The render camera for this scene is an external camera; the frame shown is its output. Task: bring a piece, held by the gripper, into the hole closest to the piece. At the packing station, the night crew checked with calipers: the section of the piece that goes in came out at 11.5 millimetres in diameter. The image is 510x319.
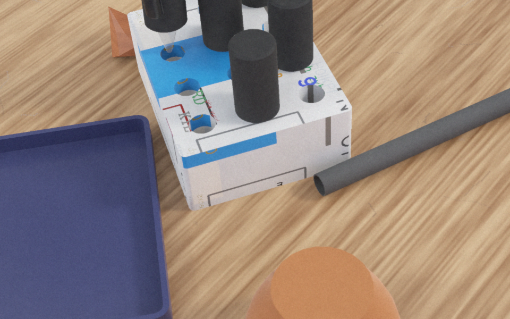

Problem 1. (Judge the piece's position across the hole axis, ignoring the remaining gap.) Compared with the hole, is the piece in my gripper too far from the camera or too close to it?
It's too far from the camera.

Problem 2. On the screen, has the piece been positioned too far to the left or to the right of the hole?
It has been positioned too far to the left.

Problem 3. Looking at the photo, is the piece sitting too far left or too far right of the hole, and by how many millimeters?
Too far left, 1 mm

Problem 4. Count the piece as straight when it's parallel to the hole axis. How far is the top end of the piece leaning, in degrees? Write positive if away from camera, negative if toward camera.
+7°

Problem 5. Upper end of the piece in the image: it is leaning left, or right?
right

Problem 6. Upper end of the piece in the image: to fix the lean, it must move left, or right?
left
